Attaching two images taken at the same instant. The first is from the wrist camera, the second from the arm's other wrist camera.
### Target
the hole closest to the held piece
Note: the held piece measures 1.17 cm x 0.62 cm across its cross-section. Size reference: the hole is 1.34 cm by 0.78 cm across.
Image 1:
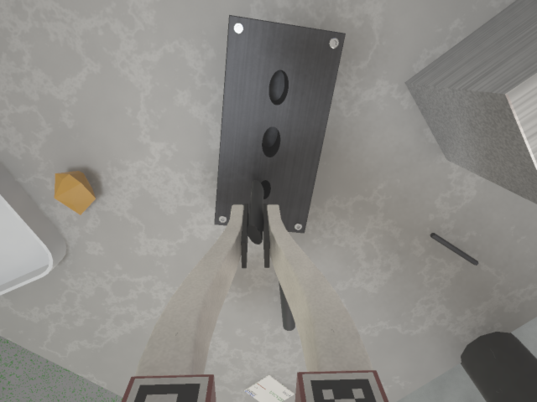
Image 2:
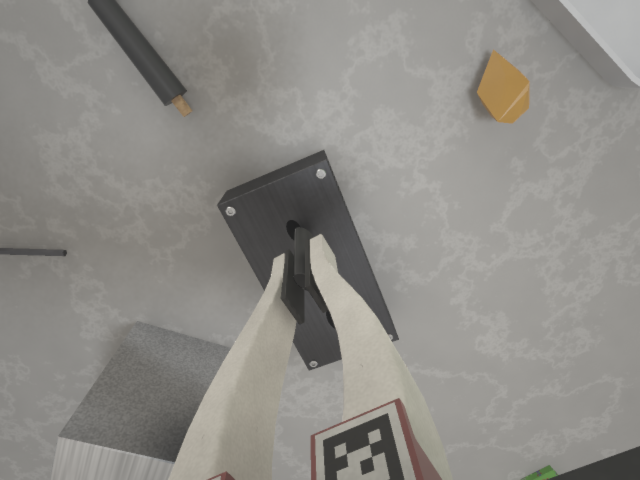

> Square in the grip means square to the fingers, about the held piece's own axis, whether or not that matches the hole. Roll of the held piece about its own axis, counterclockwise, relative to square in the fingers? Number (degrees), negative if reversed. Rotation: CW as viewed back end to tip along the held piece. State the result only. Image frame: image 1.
23

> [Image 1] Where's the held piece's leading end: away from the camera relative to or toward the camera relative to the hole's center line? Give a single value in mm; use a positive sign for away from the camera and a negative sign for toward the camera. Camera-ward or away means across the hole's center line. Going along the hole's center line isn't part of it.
-3

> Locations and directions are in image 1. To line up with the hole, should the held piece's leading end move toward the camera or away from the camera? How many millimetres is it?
Away, 3 mm

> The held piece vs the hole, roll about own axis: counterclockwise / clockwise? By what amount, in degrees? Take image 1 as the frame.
Counterclockwise, 30°

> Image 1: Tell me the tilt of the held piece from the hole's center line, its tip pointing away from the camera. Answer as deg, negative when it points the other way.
-2

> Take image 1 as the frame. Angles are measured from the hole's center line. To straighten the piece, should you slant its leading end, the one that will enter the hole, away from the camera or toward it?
away

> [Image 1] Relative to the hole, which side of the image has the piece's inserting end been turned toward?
Right

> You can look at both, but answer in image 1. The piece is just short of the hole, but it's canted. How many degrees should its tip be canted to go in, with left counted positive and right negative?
+2°
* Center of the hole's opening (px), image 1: (264, 189)
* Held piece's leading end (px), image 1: (257, 187)
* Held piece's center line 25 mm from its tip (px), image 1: (256, 206)
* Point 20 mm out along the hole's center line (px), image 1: (265, 202)
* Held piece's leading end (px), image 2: (304, 234)
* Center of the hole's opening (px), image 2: (294, 230)
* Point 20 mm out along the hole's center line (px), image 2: (293, 246)
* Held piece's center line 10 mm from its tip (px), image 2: (304, 241)
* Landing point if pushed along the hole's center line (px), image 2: (304, 231)
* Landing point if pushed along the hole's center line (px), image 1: (257, 185)
